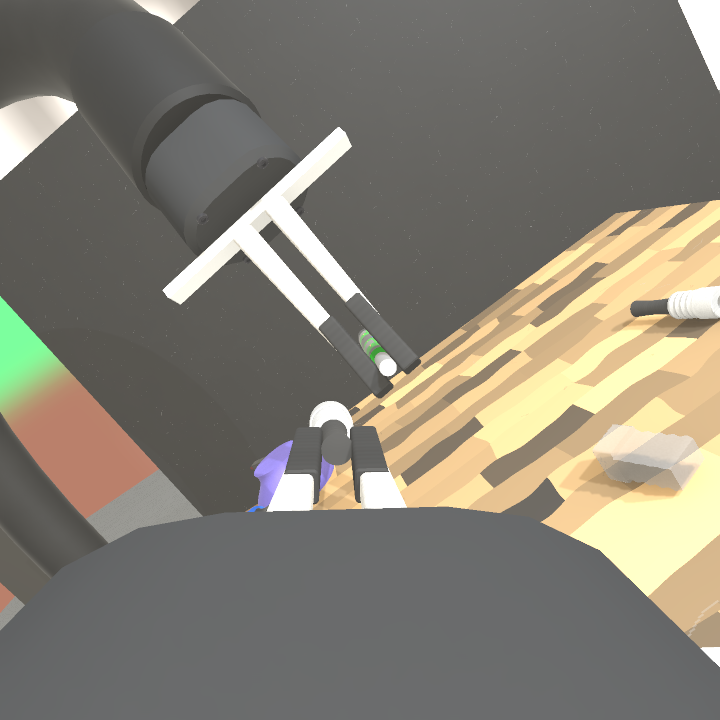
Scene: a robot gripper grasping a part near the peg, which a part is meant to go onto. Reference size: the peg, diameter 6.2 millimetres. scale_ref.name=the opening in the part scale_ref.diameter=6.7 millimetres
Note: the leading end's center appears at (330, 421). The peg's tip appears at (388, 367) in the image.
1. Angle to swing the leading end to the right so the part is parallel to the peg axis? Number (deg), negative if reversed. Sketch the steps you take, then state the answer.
Leading end at (330, 421)
30 mm back along its center line: (334, 438)
If it were straight, that would be at (329, 446)
The difference has a component of 5.0 px to the right
At about 3.36 px/mm, that's 5.0 / 3.36 = 1.5 mm
Its tail end leans asin(1.5 / 30) = 3° that way, so its leading end points to the left
=> 3
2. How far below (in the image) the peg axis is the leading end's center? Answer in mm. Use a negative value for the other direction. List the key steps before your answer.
Leading end at (330, 421), peg at (388, 367)
Gap along the axis ≈ 1.1 mm
Pushed straight on, it lands at (330, 420)
Its miss has a component of 52.3 px toward the bottom of the picture
Scale that way ≈ 2.76 px/mm
Offset = 52.3 / 2.76 = 18.9 mm
=> 18.9
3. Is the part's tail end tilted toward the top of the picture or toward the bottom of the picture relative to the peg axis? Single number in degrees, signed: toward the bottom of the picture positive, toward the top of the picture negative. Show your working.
Leading end at (330, 421)
30 mm back along its center line: (334, 438)
If it were straight, that would be at (329, 446)
The difference has a component of 8.2 px toward the top of the picture
At about 3.25 px/mm, that's 8.2 / 3.25 = 2.5 mm
Its tail end leans asin(2.5 / 30) = 5° that way, so its leading end points toward the bottom of the picture
=> -5
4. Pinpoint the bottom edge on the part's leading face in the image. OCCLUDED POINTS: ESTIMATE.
(330, 441)
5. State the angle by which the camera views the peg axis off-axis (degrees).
10
